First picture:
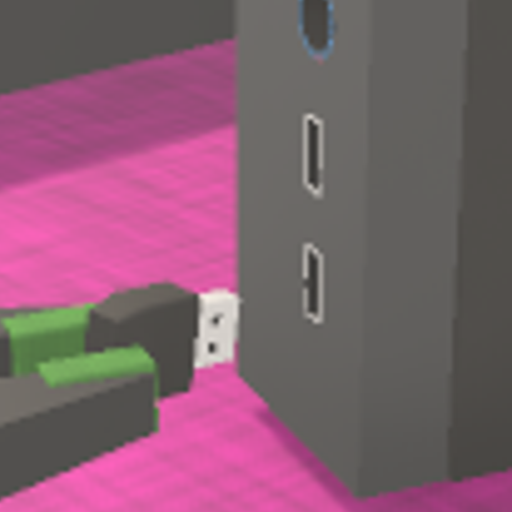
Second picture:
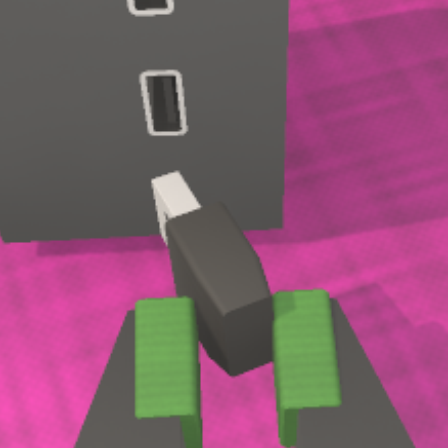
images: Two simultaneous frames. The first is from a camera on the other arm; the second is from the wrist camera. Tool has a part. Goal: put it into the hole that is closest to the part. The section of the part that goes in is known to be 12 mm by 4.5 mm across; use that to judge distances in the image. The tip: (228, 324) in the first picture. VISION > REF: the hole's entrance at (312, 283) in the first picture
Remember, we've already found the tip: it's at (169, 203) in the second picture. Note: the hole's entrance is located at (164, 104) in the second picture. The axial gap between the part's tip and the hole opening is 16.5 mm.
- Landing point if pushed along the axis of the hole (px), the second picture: (167, 126)
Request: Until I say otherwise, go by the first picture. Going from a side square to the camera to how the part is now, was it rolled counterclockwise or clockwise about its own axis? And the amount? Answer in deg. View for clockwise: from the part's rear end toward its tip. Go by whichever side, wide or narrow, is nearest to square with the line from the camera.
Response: Hard to tell from this view: probably between 39° clockwise and 4° clockwise. I'd look again from closer, or from another side.
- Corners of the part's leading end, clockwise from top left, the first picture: (223, 288), (241, 296), (233, 360), (215, 351)
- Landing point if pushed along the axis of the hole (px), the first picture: (312, 308)
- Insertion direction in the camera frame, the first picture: [0.92, -0.17, 0.34]
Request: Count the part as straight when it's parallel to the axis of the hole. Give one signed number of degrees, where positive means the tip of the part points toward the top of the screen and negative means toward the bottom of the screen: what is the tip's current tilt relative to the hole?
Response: 2
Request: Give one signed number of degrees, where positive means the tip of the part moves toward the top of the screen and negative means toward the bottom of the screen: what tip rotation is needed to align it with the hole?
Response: -2
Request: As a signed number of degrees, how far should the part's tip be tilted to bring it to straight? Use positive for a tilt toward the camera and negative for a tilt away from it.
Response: +23°
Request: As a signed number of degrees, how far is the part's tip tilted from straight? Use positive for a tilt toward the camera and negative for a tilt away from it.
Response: -23°
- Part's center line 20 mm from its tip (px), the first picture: (145, 344)
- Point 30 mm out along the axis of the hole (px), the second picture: (166, 254)
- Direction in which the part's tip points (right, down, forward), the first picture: [0.71, -0.16, 0.68]
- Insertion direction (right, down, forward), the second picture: [-0.08, -0.87, 0.48]
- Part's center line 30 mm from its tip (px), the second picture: (248, 335)
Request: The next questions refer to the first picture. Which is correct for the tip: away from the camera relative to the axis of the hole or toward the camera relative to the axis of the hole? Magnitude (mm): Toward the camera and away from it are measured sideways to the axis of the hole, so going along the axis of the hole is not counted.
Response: Away, 2.1 mm
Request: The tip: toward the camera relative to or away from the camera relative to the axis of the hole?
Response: Away
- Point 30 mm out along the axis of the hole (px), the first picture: (156, 311)
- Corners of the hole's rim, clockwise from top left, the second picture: (145, 75), (175, 74), (181, 130), (153, 132)
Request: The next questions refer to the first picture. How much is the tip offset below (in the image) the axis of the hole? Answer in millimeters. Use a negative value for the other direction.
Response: 4.5
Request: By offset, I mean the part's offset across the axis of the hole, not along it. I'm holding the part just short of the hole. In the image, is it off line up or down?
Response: down
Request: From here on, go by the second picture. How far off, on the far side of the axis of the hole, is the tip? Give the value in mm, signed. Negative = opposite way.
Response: 4.9
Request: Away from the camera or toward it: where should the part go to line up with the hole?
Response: Toward it
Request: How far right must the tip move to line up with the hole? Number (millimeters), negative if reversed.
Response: -0.5
